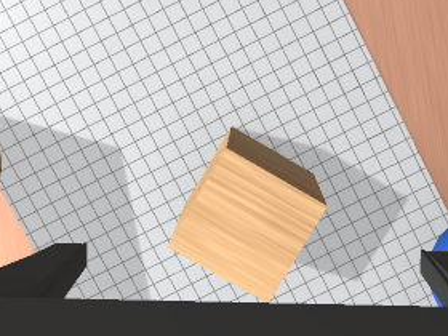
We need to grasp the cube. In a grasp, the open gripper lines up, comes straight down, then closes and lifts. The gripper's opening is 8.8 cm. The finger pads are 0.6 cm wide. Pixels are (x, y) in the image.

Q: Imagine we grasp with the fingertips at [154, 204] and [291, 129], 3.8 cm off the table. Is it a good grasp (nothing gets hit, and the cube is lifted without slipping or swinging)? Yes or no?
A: No
